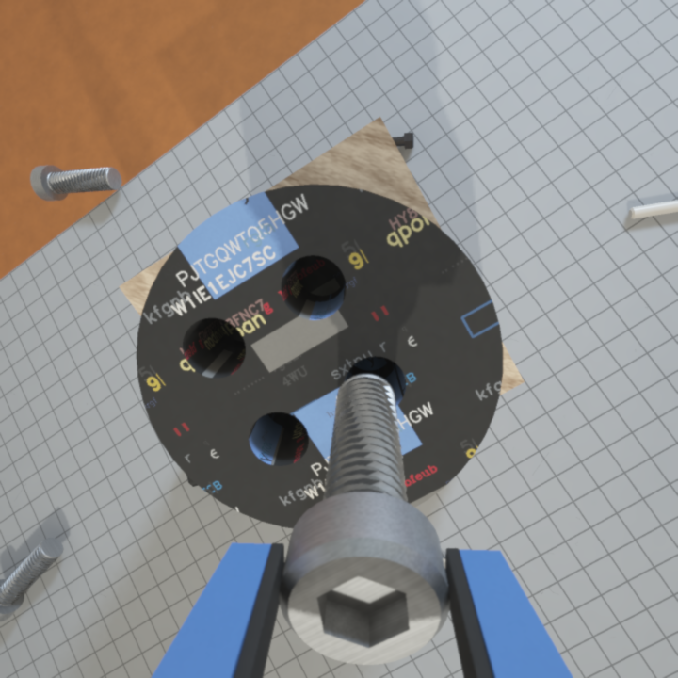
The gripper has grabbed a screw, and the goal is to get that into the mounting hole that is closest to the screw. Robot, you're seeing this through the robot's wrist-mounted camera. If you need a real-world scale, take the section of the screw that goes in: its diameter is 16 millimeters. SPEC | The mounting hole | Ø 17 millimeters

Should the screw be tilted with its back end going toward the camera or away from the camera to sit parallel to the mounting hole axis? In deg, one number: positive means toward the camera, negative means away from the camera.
+6
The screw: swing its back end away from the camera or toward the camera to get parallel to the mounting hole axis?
toward
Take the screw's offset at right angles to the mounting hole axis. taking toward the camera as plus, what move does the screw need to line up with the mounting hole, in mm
+2 mm
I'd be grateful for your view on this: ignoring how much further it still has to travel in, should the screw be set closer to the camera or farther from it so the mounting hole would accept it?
closer
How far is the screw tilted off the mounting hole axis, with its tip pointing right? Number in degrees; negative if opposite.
+3
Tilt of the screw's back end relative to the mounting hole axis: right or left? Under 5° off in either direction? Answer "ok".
ok
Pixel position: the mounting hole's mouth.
(375, 385)
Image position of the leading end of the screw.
(366, 398)
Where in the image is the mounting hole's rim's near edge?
(371, 356)
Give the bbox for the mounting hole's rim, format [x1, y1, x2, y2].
[344, 356, 405, 413]
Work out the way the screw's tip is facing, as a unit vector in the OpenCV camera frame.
[0.04, -0.35, 0.94]
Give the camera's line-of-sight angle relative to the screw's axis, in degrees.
30
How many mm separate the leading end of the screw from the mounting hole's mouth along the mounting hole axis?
4 mm
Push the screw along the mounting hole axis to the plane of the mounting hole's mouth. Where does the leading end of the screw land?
(365, 393)
